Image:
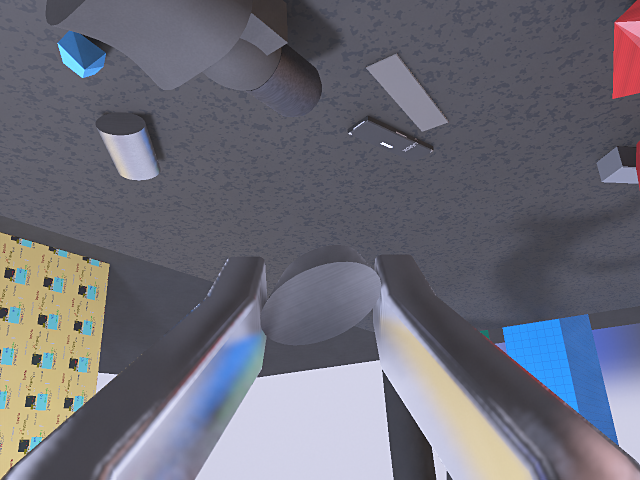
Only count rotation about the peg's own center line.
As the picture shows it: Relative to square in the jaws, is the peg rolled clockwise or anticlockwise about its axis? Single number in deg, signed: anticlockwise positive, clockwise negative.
23
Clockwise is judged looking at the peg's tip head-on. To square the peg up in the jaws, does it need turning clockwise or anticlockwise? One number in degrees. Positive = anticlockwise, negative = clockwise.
23
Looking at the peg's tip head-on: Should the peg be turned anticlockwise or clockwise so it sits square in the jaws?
anticlockwise
